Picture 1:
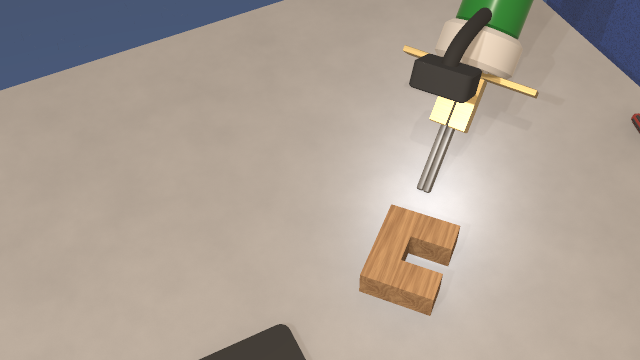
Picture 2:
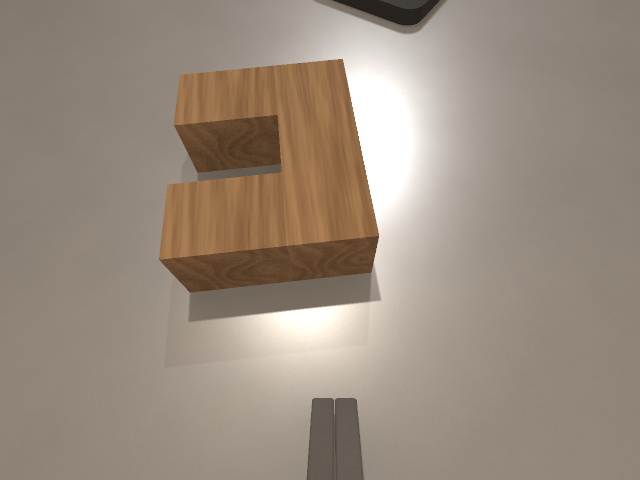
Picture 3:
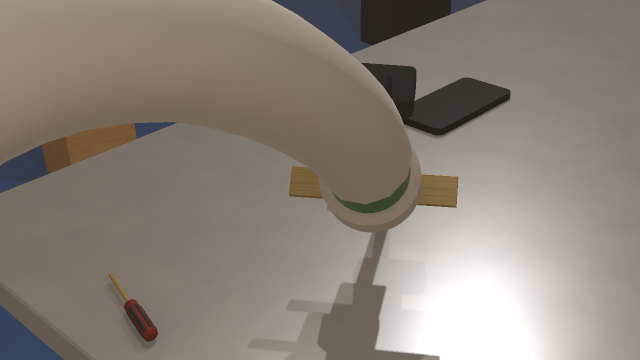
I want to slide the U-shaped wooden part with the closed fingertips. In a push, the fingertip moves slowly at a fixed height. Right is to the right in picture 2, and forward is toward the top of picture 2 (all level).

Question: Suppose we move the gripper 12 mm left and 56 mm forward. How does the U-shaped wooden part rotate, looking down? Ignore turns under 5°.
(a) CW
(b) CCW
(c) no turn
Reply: c

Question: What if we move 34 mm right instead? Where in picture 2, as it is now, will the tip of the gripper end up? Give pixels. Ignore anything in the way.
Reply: (454, 409)
